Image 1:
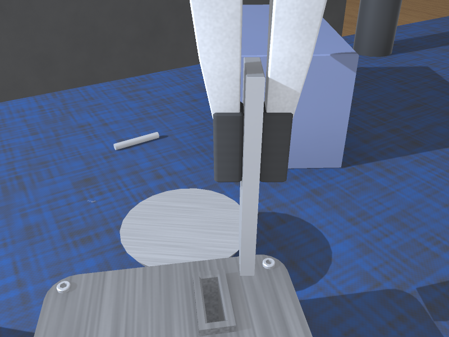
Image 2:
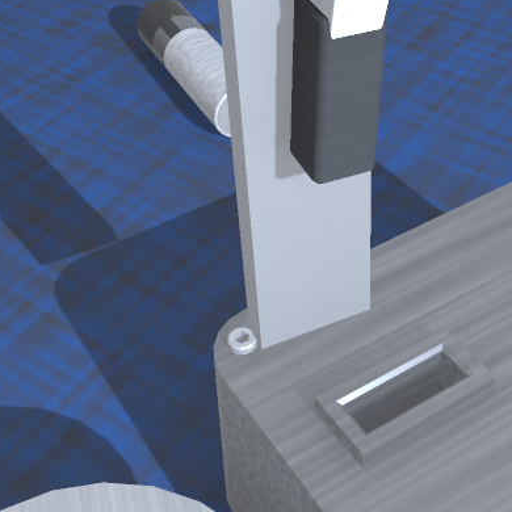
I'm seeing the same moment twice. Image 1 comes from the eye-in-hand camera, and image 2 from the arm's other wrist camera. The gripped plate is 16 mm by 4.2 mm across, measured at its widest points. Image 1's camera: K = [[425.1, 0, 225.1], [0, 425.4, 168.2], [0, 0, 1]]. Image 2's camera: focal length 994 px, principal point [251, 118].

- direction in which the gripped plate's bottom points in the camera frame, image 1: [-0.01, 0.86, 0.51]
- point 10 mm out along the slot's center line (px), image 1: [211, 273]
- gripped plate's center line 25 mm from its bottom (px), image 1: [248, 190]

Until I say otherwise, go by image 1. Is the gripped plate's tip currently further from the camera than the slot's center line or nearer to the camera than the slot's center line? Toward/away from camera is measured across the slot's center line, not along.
further
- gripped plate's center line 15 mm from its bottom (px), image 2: [306, 236]
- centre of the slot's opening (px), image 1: [212, 297]
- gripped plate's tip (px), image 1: [246, 257]

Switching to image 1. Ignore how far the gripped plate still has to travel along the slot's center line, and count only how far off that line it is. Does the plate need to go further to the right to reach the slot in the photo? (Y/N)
N
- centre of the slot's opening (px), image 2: [406, 387]

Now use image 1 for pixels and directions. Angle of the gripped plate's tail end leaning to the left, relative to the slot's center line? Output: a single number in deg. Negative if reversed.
-0.7

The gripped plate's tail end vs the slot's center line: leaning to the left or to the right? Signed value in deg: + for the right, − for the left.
0.7

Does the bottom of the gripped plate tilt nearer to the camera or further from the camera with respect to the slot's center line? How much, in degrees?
1.3° nearer

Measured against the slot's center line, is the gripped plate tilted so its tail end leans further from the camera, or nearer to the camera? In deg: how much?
1.3° further
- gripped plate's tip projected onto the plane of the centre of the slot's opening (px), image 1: [245, 274]
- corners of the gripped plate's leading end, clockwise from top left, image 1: [238, 240], [251, 241], [254, 276], [239, 276]
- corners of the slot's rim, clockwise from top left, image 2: [342, 402], [442, 347], [468, 372], [366, 430]
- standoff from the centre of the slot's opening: 7.2 mm
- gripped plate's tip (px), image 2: [309, 319]
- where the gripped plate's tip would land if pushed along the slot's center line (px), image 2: [310, 355]
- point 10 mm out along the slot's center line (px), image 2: [410, 336]

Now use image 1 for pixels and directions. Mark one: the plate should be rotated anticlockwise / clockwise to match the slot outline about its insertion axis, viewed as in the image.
anticlockwise

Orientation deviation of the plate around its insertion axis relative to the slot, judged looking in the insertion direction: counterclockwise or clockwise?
clockwise

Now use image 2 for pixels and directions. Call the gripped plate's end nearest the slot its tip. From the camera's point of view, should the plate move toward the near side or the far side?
Toward the near side.

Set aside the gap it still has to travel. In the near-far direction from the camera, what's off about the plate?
It's too far from the camera.

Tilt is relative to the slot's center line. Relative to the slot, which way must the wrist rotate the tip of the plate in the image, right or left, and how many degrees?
Left, 1.5 degrees

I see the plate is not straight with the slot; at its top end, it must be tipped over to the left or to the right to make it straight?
It must be tipped to the right.
